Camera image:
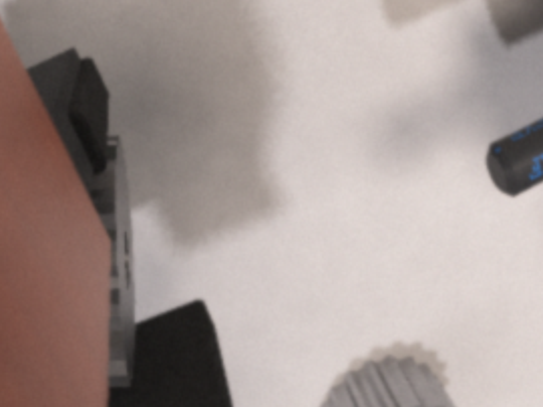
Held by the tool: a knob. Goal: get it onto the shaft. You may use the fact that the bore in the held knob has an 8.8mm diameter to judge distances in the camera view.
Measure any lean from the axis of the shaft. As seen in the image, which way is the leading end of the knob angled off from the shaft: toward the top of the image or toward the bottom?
bottom
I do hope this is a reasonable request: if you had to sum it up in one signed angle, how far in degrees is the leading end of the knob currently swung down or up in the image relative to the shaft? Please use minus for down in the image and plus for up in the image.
-19°
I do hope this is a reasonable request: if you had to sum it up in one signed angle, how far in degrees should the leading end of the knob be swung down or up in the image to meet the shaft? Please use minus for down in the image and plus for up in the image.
+19°
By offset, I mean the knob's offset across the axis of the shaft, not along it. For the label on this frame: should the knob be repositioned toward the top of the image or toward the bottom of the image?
Bottom
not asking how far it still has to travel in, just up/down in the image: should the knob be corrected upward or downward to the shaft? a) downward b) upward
a
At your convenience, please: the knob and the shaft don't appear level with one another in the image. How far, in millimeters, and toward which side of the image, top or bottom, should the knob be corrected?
Toward the bottom, 10 mm
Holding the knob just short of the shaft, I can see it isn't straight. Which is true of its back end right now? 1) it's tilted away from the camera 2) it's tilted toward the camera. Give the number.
2
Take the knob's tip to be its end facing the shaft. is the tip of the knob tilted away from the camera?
yes
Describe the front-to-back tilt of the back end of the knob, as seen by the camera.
Leaning toward the camera
